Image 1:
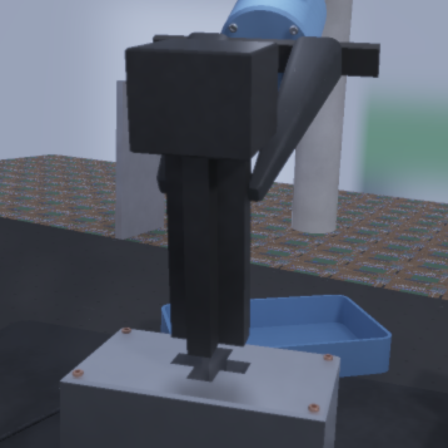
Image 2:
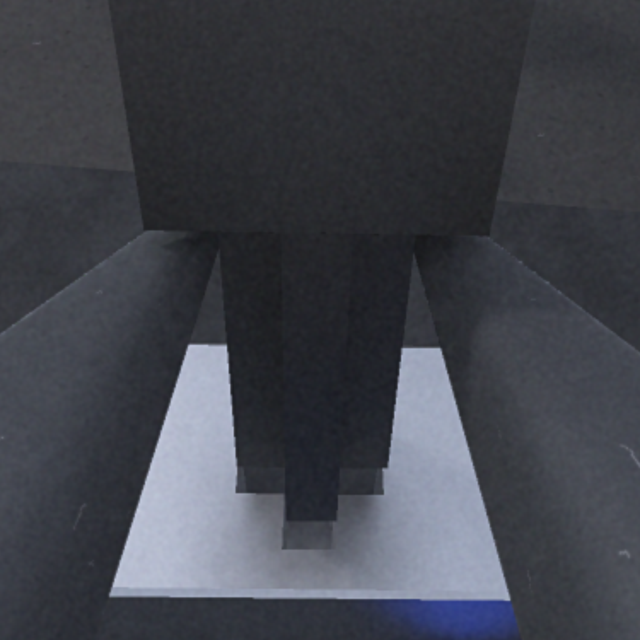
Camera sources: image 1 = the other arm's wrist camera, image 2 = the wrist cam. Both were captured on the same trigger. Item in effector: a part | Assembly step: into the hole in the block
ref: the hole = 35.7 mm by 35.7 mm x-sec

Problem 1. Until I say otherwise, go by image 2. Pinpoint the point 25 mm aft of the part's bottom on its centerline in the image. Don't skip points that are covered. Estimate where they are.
(314,379)
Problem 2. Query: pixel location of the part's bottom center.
(312,445)
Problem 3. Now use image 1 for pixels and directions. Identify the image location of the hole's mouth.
(210,363)
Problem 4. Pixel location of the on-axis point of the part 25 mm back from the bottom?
(210,287)
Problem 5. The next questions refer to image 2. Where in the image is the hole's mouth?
(310,467)
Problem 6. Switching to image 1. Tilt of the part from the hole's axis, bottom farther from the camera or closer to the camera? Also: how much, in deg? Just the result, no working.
8° farther
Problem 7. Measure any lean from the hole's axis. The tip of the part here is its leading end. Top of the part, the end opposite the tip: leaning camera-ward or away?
Camera-ward
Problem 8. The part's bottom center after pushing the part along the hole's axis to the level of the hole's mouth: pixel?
(209,362)
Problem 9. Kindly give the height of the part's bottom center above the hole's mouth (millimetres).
13.1
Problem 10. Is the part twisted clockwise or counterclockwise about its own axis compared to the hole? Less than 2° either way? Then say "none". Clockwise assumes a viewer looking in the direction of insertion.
none
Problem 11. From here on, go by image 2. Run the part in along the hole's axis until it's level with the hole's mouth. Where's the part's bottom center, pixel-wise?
(312,467)
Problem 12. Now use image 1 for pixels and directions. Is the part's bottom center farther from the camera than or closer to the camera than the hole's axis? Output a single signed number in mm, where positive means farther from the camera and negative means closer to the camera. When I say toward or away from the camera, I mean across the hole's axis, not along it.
0.2
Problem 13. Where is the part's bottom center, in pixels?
(210,336)
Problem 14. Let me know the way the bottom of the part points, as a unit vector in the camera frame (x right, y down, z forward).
[-0.02, 0.95, 0.31]
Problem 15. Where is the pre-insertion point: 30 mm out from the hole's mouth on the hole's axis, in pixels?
(213,301)
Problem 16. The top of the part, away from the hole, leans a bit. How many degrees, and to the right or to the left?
2° to the left
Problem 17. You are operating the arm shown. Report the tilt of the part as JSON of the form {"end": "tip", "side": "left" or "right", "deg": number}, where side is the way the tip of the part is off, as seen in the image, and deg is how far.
{"end": "tip", "side": "right", "deg": 2}
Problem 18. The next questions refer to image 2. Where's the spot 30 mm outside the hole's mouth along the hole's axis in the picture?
(310,412)
